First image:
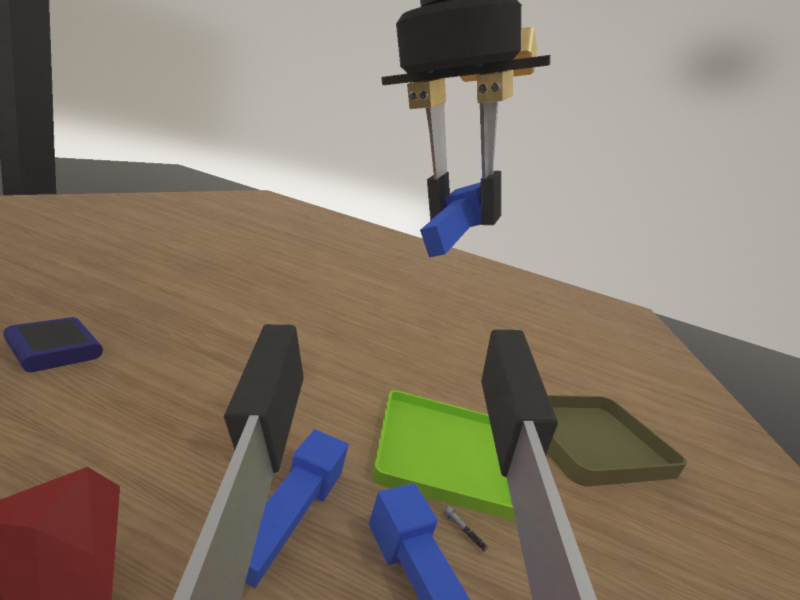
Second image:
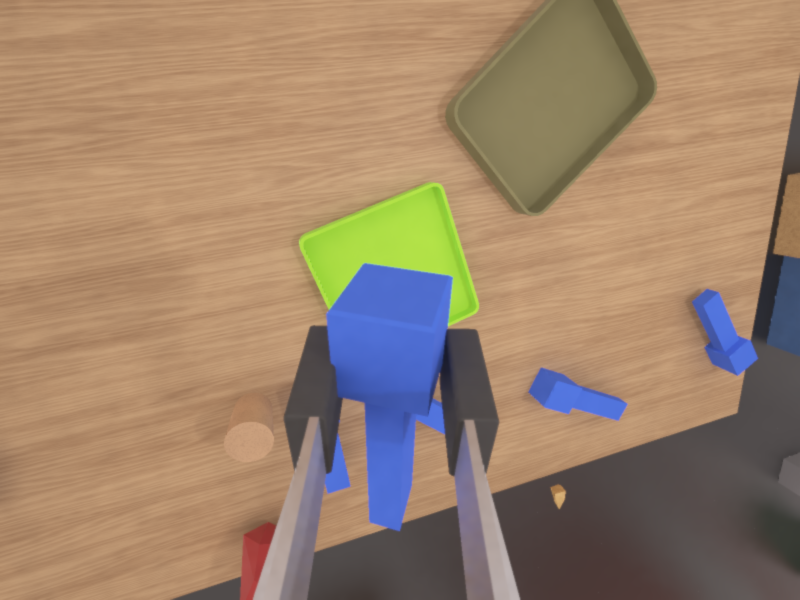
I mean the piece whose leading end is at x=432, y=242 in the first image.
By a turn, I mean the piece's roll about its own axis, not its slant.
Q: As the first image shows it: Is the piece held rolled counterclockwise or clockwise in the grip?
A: Counterclockwise
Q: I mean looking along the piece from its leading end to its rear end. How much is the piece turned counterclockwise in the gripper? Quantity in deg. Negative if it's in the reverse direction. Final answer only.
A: 15
